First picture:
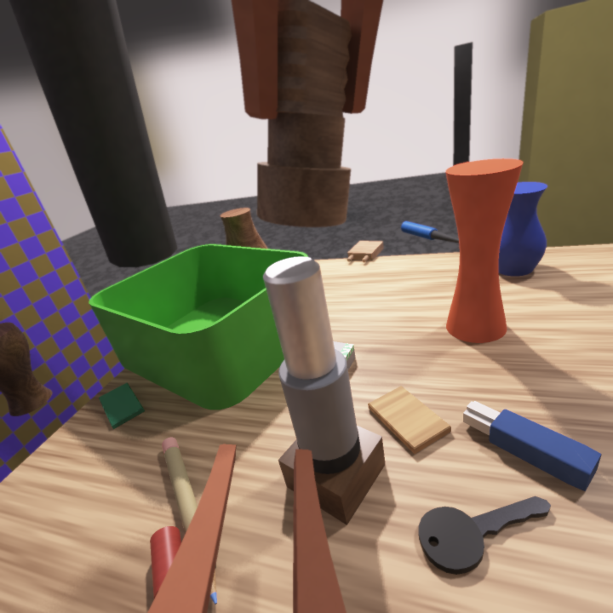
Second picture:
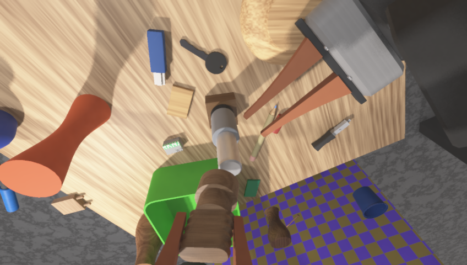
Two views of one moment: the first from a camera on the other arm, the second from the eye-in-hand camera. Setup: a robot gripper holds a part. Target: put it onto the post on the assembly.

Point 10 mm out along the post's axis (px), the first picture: (284, 240)
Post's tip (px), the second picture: (230, 169)
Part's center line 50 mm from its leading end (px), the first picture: (310, 50)
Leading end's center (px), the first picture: (301, 217)
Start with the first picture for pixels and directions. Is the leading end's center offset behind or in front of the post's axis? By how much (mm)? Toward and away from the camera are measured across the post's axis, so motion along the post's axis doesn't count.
Behind, 7.3 mm
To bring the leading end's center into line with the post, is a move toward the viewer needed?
Yes
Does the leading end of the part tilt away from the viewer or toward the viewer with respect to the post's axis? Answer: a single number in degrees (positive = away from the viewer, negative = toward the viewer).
-3
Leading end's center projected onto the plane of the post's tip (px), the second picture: (218, 171)
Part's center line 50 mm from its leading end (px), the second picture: (206, 241)
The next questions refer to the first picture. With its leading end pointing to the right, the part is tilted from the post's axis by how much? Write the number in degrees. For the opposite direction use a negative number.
-14
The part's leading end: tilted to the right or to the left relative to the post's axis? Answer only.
Left
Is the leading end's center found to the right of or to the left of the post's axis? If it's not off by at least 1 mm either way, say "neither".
Right
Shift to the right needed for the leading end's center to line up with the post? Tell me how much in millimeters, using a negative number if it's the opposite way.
-7.4
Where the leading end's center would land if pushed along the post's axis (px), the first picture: (308, 256)
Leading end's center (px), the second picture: (219, 184)
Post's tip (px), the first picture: (290, 267)
